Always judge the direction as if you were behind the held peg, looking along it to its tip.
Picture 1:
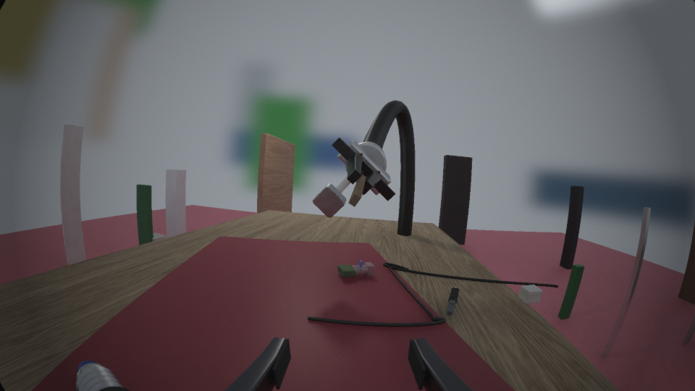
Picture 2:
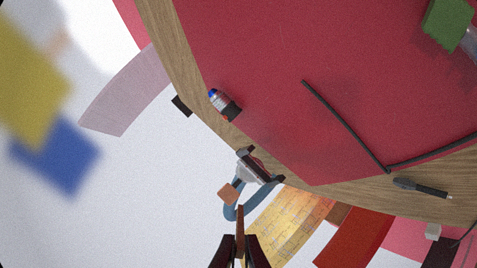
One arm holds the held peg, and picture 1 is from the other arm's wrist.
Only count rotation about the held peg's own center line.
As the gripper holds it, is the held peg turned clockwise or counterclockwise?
clockwise
